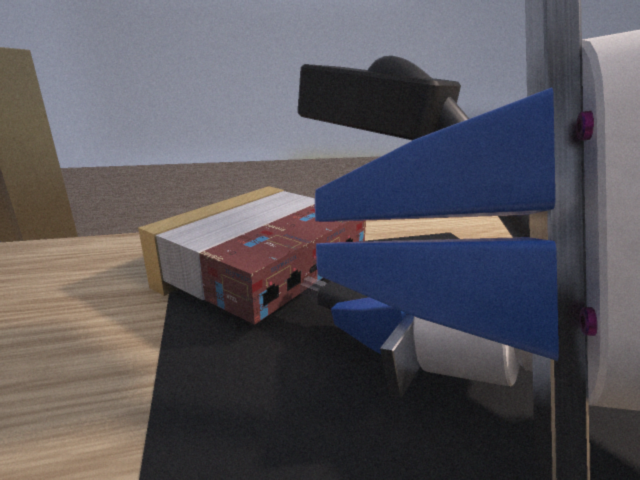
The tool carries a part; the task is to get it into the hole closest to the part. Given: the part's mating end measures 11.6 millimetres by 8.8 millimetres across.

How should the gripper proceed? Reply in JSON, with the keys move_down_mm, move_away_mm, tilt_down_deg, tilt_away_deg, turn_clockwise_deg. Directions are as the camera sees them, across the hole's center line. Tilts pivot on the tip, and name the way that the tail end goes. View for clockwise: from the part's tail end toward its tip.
{"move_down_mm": 0.0, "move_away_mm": -0.1, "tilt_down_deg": 0, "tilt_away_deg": 0, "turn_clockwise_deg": 0}
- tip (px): [305, 285]
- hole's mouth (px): [294, 280]
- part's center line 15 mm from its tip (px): [324, 292]
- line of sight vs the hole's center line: 57°
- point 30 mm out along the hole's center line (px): [332, 295]
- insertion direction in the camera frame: [-0.81, -0.25, 0.53]
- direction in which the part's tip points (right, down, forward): [-0.82, -0.24, 0.52]
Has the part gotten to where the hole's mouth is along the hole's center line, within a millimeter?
no
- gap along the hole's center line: 9 mm
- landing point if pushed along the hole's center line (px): [294, 280]
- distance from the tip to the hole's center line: 0 mm
